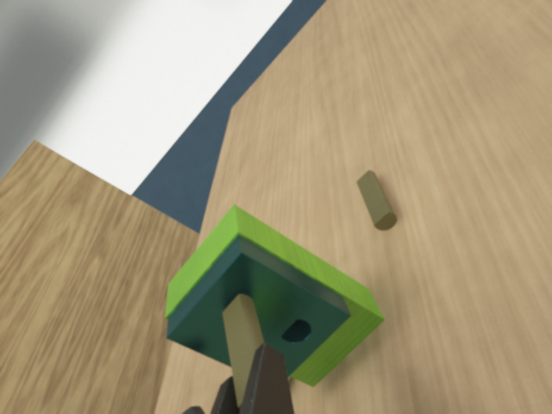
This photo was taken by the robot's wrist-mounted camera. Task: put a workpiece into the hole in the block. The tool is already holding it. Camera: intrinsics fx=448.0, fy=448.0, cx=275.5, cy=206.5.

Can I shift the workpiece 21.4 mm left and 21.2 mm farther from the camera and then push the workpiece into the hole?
Not yet. That move goes the wrong way. Swing the workpiece's back end 3.8 degrees left, pivoting on its tip. Shift the workpiece 21.4 mm right and 21.2 mm farther from the camera. Then guide it straight in.
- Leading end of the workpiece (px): (237, 306)
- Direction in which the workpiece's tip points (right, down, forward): [-0.21, -0.44, 0.87]
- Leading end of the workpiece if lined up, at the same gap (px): (296, 334)
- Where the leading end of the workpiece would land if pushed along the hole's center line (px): (237, 304)
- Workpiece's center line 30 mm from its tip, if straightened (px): (244, 365)
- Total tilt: 4.0 degrees
